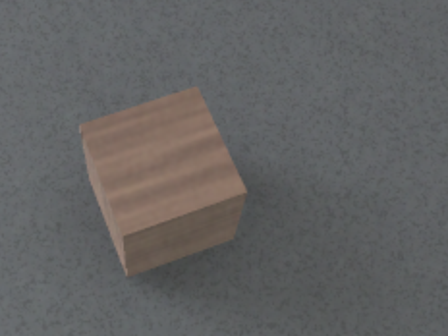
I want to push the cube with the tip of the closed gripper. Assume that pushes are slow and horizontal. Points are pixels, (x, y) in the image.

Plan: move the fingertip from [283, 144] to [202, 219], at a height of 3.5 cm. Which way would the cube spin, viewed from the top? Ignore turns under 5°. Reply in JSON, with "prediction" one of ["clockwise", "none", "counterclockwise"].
{"prediction": "clockwise"}
